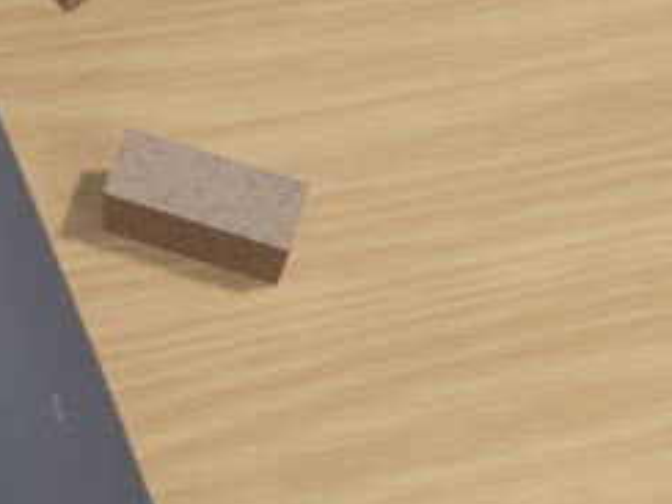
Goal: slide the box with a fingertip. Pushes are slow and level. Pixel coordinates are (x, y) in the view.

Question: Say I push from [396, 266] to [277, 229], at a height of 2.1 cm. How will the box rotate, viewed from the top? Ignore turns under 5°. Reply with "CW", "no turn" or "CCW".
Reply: no turn

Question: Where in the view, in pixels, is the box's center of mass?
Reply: [203, 207]

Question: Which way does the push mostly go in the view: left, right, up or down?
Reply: left
